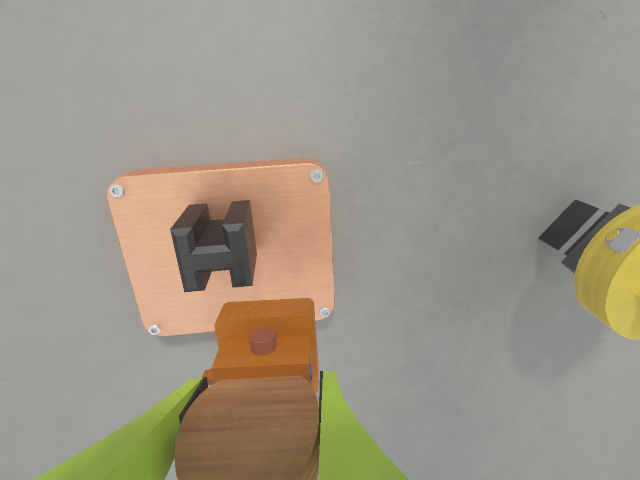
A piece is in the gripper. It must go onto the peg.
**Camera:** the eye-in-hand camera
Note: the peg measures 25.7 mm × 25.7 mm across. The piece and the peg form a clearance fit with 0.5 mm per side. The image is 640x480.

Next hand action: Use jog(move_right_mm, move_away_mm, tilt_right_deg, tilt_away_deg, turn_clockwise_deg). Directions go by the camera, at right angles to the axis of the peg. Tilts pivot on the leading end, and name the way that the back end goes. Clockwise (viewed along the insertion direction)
jog(-26.2, -20.8, 6, 0, 0)
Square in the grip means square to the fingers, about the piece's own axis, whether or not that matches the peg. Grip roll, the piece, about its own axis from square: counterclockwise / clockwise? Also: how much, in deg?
0°
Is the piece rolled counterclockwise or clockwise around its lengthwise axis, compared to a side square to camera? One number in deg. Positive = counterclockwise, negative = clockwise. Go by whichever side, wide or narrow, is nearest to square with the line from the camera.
15
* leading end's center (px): [272, 338]
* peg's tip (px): [212, 261]
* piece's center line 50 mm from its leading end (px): [248, 460]
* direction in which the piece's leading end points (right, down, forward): [-0.01, -0.36, 0.93]
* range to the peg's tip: 14.4 cm
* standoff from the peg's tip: 12.5 mm
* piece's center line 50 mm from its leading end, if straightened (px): [268, 463]
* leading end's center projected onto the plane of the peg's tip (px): [273, 318]
